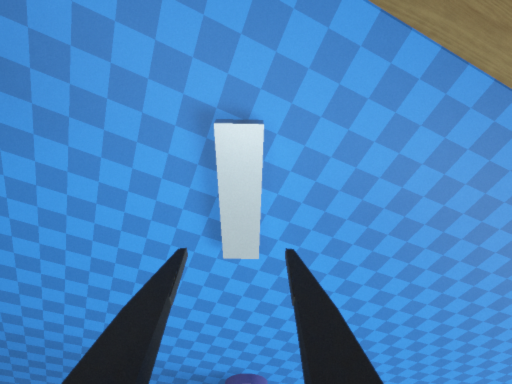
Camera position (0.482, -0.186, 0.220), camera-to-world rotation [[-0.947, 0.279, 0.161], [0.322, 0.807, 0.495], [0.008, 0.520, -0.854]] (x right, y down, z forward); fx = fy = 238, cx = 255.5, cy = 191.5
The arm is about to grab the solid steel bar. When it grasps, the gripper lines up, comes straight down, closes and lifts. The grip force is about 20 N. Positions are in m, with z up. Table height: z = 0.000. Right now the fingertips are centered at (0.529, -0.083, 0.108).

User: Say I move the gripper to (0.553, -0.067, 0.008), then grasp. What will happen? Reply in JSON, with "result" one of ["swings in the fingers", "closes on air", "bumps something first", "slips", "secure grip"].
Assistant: {"result": "bumps something first"}
